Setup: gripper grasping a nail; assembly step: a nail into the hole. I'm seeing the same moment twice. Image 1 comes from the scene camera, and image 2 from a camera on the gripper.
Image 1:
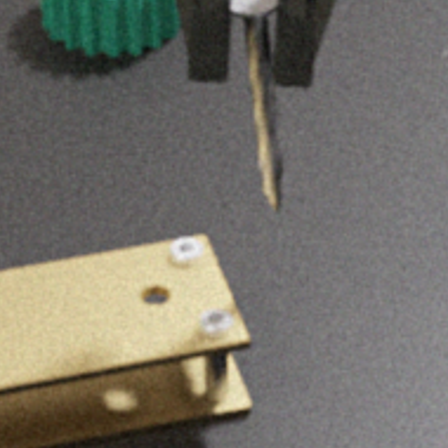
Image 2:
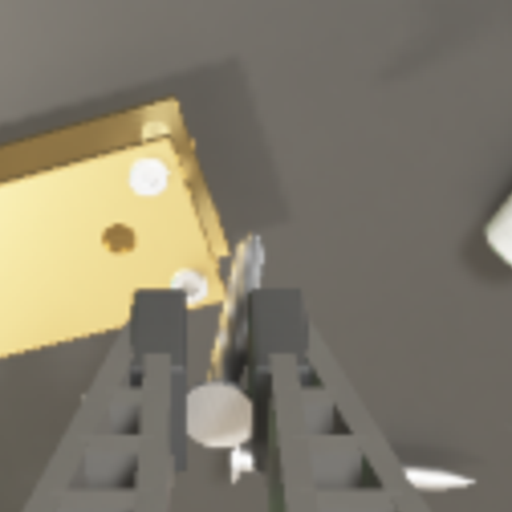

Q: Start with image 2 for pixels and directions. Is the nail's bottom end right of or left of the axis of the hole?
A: Right

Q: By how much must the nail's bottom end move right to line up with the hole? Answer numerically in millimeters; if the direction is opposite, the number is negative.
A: -23

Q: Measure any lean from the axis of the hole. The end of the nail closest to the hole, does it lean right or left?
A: It leans right.

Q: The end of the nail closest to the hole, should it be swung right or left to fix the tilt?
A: It should be swung left.

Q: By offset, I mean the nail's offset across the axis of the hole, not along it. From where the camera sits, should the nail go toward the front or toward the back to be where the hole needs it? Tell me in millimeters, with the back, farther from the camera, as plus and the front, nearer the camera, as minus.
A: +12 mm

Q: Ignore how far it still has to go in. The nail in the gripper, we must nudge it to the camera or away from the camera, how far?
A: Away from the camera, 12 mm.
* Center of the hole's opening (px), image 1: (155, 295)
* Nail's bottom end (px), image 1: (276, 211)
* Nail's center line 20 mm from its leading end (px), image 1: (267, 129)
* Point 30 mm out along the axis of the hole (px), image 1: (152, 174)
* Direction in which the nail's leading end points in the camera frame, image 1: [0.09, 0.84, 0.53]
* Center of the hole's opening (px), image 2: (119, 239)
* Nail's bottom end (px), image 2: (254, 234)
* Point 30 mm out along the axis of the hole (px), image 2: (101, 331)
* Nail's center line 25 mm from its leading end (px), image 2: (237, 314)
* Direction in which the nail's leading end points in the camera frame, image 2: [0.14, -0.48, 0.86]
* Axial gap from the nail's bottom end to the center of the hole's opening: 14 mm
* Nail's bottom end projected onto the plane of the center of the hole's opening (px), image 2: (254, 194)
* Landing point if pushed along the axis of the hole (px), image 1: (276, 267)

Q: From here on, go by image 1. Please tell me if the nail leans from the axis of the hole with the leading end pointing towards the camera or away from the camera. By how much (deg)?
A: 0°

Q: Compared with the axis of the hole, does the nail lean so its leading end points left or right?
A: Right

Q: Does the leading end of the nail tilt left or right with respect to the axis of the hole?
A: Right
